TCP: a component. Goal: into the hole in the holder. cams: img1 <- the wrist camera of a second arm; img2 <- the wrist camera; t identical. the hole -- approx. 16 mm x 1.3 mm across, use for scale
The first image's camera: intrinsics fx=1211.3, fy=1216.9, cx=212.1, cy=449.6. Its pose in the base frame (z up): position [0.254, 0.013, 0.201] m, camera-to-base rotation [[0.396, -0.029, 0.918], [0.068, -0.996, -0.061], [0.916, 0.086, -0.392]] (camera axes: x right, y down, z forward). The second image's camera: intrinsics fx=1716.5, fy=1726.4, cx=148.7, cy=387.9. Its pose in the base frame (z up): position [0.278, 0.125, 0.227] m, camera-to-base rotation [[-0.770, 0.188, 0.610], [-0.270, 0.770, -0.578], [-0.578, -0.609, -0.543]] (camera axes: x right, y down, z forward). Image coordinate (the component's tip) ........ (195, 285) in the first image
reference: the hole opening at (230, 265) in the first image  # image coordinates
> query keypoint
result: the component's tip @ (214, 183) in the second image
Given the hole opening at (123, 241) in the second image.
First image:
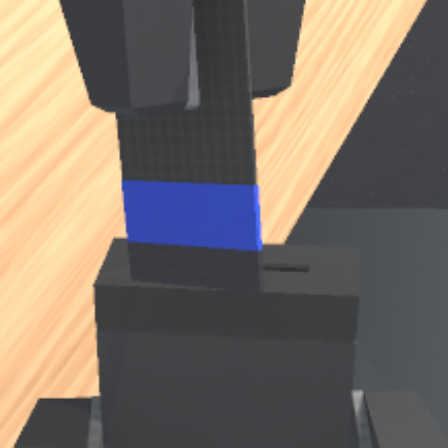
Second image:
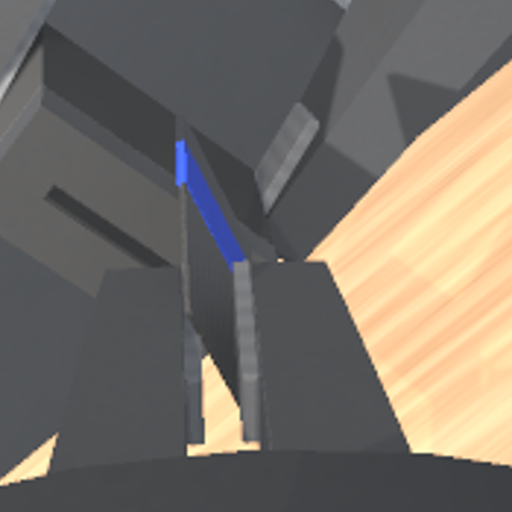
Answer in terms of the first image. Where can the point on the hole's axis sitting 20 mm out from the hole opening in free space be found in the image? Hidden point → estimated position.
(231, 73)
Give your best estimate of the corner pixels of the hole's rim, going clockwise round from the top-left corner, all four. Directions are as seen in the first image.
(155, 259), (306, 265), (306, 271), (154, 264)
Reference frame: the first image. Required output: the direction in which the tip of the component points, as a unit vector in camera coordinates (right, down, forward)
[0.07, 0.93, 0.37]
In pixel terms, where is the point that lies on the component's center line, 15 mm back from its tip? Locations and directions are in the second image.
(221, 289)
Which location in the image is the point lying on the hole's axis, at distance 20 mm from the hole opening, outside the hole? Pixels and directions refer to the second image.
(132, 346)
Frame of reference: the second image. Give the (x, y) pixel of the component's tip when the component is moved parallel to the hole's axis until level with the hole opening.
(212, 174)
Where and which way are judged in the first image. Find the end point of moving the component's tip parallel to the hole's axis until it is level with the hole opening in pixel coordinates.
(195, 305)
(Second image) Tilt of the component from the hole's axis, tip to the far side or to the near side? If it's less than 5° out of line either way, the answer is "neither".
near side
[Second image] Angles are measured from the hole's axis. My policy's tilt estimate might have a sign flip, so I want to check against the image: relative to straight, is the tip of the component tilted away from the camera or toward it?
The tip is tilted toward the camera.
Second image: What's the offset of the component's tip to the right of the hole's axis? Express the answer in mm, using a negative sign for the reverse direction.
8.8
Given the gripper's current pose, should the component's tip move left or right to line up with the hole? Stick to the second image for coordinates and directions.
left
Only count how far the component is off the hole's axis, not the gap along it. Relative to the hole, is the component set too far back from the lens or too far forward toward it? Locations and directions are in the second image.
Too far forward toward the lens, 5.2 mm.
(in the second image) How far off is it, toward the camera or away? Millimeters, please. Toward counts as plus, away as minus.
+5.2 mm
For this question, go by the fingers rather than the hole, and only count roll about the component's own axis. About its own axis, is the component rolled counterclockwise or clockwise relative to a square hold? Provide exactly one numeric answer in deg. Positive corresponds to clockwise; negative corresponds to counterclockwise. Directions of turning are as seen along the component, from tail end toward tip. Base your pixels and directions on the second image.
-21
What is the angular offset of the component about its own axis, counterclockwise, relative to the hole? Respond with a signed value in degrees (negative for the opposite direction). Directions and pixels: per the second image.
-28
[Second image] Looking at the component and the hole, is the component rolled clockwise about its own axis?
yes
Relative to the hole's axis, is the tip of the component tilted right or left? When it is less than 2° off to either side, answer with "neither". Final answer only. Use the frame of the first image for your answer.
right
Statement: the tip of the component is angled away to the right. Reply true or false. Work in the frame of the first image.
true
